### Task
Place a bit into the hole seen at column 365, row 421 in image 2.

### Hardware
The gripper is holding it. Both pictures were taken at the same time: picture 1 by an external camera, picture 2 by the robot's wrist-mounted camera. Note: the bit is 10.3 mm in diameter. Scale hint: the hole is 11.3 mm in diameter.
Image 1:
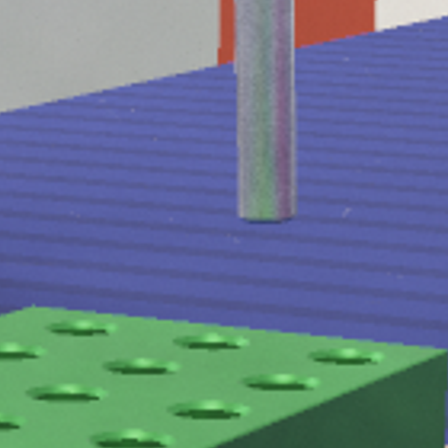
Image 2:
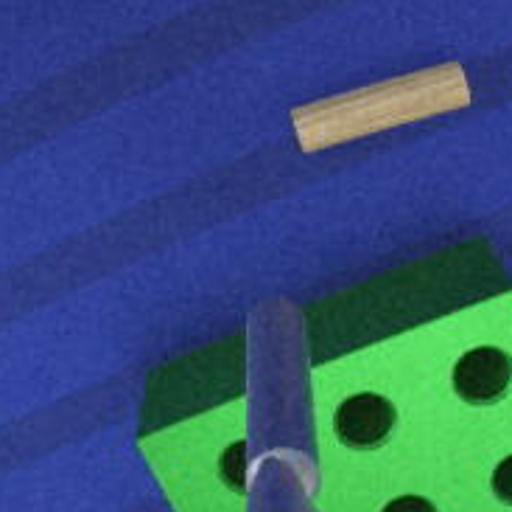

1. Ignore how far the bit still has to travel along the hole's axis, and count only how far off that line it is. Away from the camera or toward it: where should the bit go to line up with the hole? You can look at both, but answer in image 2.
Away from it
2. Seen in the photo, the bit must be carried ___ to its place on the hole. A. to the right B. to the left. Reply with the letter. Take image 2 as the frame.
A
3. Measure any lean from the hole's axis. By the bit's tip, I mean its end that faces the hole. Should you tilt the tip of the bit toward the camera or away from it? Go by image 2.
away
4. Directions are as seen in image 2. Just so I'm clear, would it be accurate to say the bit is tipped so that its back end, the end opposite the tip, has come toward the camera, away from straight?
No
